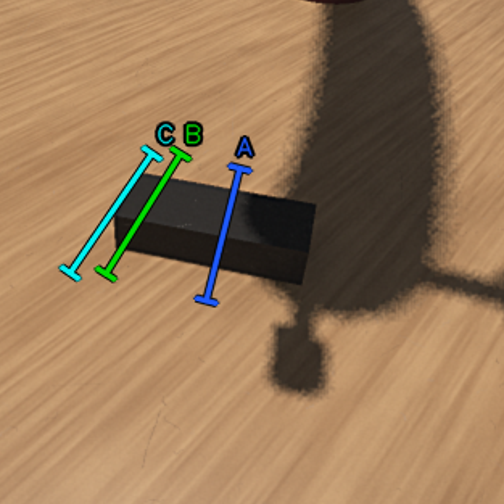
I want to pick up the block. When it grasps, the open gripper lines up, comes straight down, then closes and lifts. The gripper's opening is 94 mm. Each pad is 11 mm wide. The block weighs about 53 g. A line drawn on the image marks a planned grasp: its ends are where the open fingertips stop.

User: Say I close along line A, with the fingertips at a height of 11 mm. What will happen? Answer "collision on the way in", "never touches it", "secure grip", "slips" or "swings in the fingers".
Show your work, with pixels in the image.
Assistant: Open fingertips: [206, 300] and [239, 168]
Way in: clear.
The fingers overlap it by 9 mm from their tips.
Width at the pads: 34 mm
Once gripped, the pads press on it head-on.
Weight: about 53 g
Center of mass: [215, 226], 4 mm horizontally from the middle of where it's gripped
The pads can hold that.
Answer: secure grip
